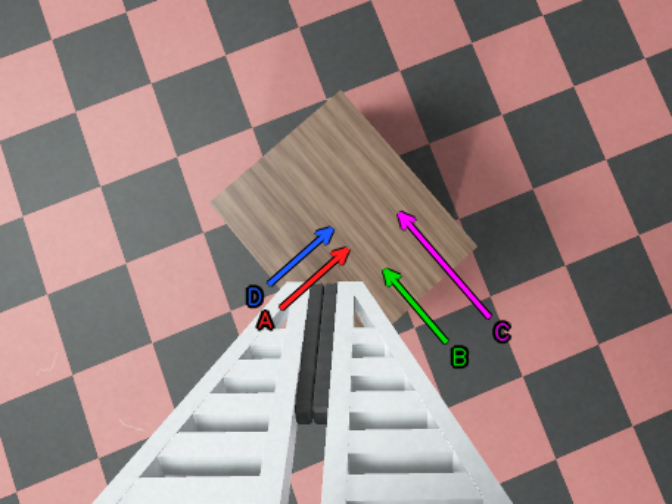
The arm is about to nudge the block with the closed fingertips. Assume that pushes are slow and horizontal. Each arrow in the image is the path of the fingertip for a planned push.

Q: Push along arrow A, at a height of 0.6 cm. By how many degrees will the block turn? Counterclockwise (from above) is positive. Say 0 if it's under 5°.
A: 19
